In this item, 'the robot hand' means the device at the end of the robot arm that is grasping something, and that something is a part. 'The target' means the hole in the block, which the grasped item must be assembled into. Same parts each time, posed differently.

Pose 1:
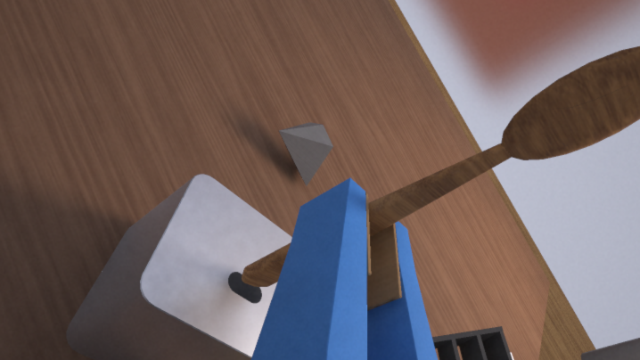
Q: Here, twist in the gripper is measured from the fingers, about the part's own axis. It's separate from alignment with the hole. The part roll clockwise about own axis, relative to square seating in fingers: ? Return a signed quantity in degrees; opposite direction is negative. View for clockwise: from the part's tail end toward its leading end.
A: -9

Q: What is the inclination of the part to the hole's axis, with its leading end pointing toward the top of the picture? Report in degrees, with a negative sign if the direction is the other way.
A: 1

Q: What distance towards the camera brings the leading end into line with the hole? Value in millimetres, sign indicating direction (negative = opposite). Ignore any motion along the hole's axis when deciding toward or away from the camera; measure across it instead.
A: 3.0
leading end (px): (249, 280)
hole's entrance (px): (245, 287)
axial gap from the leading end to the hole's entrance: 0.3 mm

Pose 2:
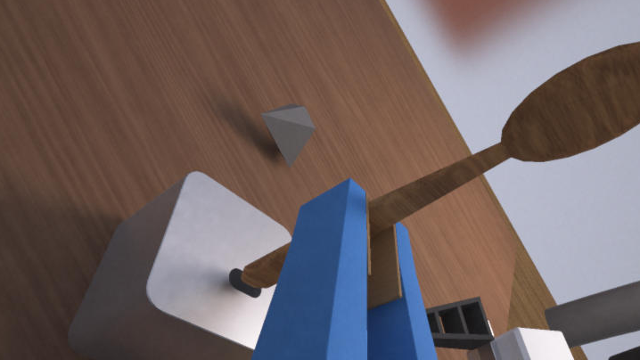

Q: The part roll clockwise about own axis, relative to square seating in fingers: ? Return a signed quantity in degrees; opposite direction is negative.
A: -2

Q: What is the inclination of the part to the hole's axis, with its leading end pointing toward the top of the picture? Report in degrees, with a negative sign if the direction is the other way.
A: 0

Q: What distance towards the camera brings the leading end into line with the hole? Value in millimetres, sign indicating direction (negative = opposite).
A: 0.1
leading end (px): (249, 280)
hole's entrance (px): (245, 283)
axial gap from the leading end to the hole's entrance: 1.9 mm

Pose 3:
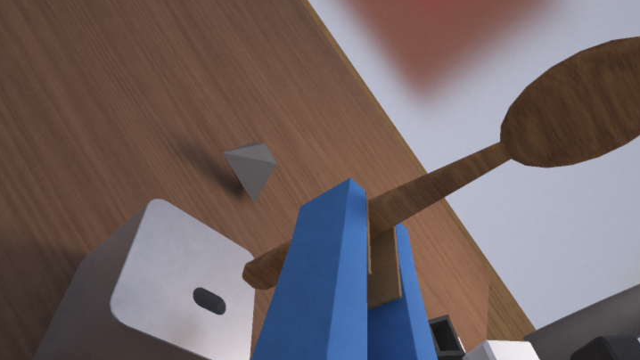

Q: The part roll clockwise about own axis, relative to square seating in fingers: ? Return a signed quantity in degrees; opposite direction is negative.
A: 13

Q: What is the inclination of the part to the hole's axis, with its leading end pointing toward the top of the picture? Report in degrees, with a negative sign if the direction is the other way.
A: 6

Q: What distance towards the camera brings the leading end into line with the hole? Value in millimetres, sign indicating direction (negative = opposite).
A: 0.4
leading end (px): (249, 280)
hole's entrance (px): (209, 301)
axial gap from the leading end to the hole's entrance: 19.3 mm
